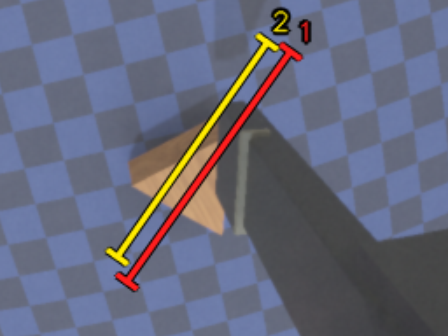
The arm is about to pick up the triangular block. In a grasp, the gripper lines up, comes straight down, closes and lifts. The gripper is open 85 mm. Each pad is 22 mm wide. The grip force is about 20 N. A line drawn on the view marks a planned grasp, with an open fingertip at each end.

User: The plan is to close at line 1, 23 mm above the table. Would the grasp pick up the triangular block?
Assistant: No.
